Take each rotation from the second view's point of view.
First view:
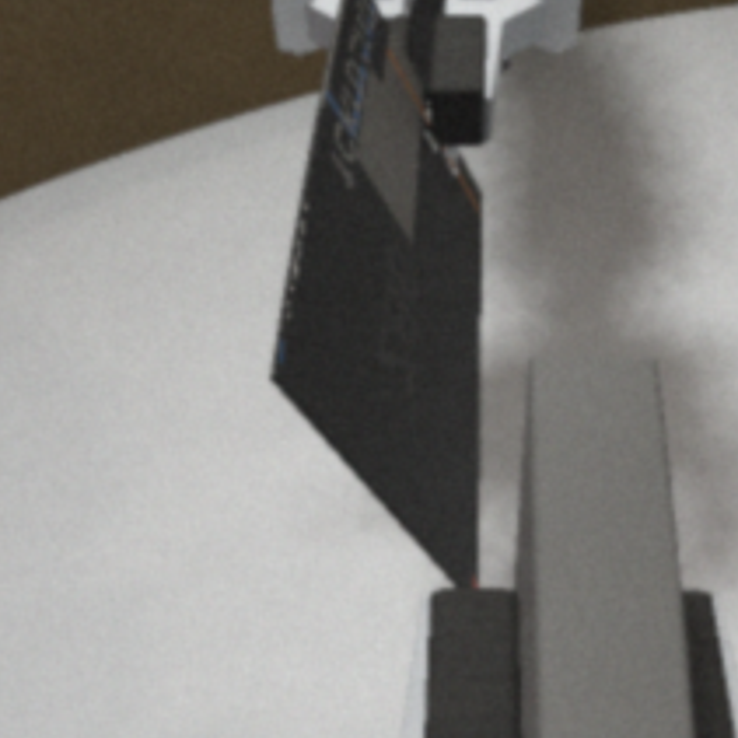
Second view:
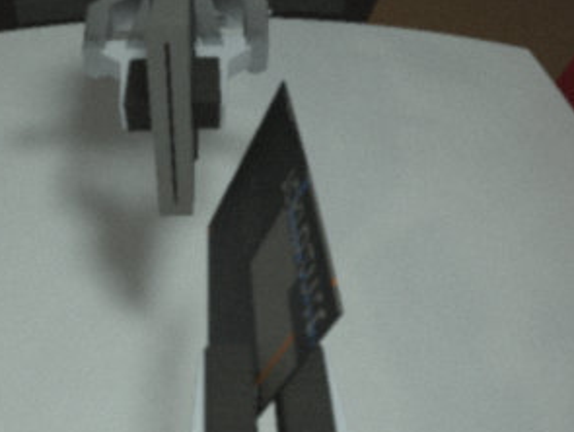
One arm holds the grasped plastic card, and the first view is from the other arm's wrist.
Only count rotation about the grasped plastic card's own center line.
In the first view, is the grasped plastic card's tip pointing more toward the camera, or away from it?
Toward
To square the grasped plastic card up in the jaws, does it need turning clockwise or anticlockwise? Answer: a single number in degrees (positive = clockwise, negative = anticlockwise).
-22.1
